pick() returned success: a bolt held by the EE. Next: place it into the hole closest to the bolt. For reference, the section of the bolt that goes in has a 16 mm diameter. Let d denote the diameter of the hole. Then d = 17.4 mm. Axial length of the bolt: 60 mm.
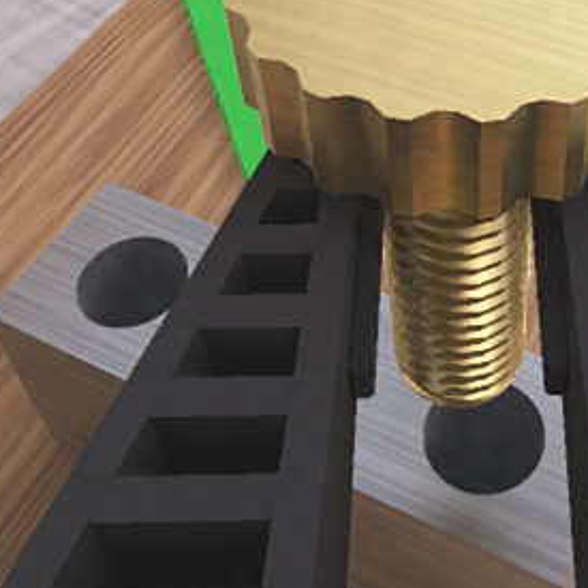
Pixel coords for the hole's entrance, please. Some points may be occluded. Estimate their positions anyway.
(484, 434)
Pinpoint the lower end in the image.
(459, 351)
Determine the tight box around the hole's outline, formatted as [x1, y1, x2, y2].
[422, 378, 545, 495]
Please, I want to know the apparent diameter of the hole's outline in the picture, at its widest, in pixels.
123 px
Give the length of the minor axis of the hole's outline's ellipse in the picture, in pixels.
116 px
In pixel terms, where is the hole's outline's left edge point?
(422, 433)
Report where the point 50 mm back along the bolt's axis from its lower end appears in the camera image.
(456, 46)
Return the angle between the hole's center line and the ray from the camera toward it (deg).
28°
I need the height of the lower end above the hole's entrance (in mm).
26.0 mm
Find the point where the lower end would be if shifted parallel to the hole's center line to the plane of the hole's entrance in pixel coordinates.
(460, 453)
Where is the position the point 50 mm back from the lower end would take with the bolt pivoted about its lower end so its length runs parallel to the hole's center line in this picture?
(456, 46)
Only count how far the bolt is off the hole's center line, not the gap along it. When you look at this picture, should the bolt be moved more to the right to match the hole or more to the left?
right
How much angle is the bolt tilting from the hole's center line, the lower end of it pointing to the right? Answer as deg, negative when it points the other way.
0
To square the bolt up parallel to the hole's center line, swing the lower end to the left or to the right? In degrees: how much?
0°
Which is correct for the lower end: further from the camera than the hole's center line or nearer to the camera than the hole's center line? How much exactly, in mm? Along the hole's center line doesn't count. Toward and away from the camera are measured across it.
nearer, 2.9 mm
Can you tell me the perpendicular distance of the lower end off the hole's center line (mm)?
4.4 mm
